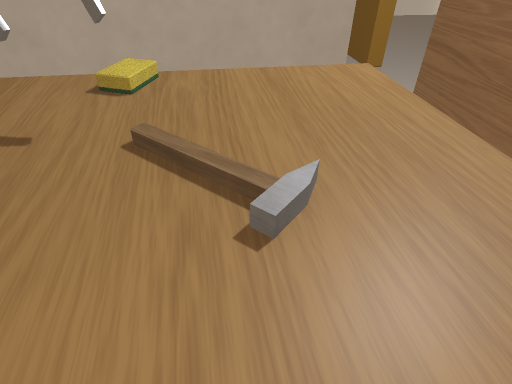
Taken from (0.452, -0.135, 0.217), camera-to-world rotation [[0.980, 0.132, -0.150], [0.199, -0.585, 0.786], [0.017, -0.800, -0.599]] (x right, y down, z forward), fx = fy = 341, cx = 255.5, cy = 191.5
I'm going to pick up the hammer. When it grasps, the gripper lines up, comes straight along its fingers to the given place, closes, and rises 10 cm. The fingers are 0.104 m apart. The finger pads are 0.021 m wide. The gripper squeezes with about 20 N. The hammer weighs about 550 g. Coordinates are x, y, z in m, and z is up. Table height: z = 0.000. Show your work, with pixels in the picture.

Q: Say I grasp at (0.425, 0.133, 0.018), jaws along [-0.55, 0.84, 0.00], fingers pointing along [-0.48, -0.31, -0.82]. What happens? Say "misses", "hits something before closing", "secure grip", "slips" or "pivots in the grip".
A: Open fingertips: (260, 164) and (306, 224)
Their height above the table: 0.018 m
Way in: clear.
The fingers overlap it by 0.019 m from their tips.
They meet a corner or a slope.
That's too steep for friction to hold.
Answer: slips
